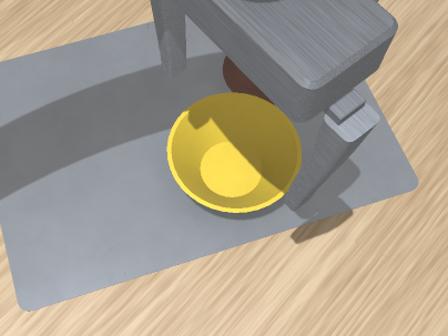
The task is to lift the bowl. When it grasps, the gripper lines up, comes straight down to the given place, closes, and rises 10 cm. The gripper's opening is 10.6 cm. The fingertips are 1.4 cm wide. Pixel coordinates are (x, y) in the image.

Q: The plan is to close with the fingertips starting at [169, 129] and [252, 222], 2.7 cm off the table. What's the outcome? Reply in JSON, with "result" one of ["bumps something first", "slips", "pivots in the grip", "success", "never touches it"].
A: {"result": "success"}
